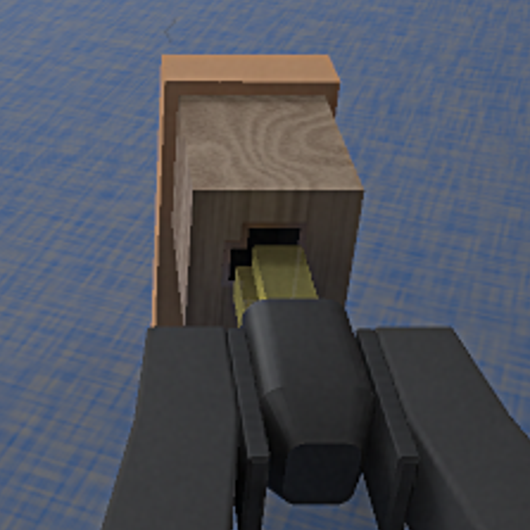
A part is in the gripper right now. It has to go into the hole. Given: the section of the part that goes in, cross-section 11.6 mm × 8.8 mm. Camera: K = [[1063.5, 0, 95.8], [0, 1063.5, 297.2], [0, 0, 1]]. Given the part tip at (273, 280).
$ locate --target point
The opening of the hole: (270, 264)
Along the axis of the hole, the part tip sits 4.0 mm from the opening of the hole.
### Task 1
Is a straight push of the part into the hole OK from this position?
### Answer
Yes. It's lined up and straight, so guide it straight in.
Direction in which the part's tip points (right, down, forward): [0.00, -0.58, 0.82]
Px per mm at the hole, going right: 7.1
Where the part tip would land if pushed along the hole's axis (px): (270, 264)
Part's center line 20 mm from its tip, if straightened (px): (295, 369)
